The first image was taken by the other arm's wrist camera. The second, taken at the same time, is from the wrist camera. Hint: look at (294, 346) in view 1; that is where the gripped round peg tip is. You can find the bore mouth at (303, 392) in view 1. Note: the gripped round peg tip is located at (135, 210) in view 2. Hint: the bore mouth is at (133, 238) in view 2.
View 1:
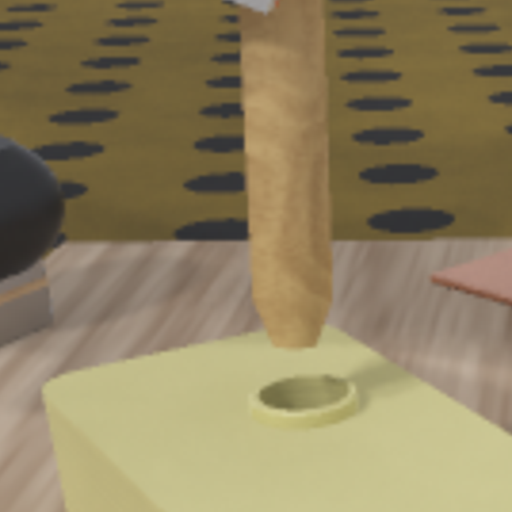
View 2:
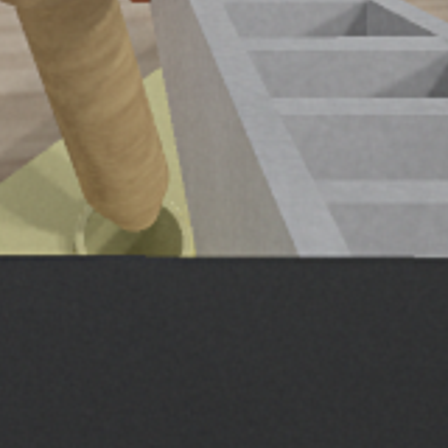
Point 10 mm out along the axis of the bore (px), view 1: (297, 333)
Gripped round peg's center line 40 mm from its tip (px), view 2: (74, 26)
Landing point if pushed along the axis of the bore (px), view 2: (133, 241)
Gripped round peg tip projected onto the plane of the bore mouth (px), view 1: (300, 392)
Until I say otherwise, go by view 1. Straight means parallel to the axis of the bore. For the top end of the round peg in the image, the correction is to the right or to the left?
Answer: left
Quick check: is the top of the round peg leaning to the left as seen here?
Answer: No.
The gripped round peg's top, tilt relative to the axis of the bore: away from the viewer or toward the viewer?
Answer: Away
